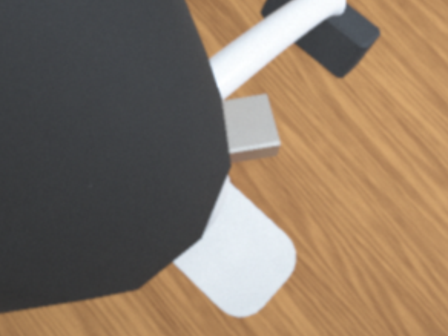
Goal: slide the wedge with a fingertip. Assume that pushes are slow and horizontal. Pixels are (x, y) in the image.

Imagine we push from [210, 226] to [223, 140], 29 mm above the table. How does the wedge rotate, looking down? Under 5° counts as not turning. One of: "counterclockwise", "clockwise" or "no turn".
clockwise
